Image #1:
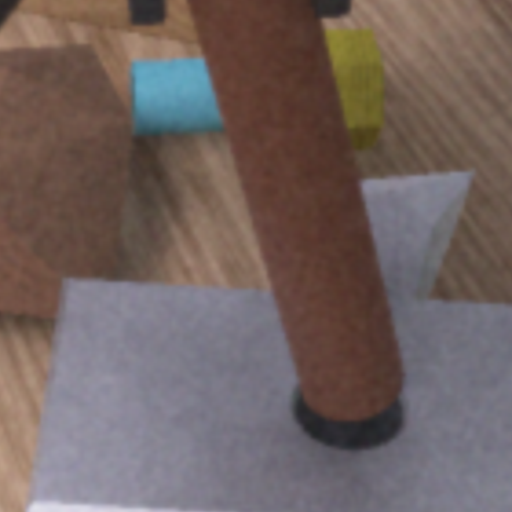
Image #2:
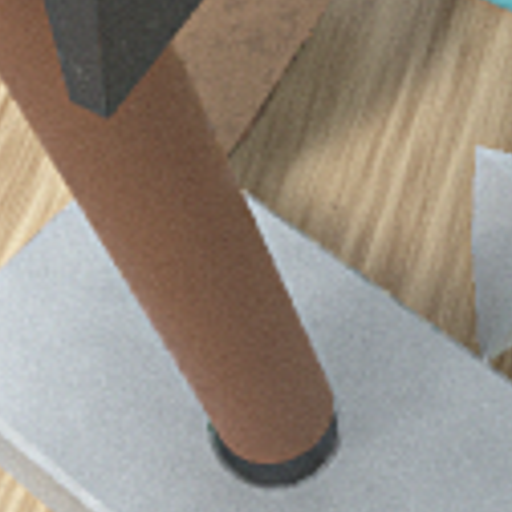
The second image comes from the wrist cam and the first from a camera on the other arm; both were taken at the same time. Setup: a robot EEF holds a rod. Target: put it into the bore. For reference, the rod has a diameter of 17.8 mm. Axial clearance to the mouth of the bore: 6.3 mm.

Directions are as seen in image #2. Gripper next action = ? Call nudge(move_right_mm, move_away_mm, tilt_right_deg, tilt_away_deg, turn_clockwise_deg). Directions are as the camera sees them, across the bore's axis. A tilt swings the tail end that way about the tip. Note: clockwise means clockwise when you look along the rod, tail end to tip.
nudge(0.0, -0.1, 13, -8, 0)
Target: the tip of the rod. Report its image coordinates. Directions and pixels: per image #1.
(352, 380)
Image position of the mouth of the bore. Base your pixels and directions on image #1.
(349, 406)
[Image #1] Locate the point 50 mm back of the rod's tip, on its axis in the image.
(296, 165)
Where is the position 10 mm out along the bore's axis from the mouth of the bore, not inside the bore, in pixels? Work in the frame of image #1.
(354, 365)
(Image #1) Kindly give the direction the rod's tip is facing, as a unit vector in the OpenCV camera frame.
[0.23, 0.71, 0.66]
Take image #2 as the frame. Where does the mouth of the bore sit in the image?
(275, 425)
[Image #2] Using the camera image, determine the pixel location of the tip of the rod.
(275, 409)
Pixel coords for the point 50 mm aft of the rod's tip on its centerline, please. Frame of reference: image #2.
(168, 208)
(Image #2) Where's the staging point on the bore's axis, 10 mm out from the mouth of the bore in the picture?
(274, 400)
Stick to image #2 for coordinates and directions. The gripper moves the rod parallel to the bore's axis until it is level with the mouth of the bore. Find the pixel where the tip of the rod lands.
(276, 425)
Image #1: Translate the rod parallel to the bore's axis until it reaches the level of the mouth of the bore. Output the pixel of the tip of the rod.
(349, 406)
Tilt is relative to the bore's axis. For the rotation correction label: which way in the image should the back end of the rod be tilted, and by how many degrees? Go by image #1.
Right, 14°
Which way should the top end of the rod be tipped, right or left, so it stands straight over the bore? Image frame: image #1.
It should be tipped right.
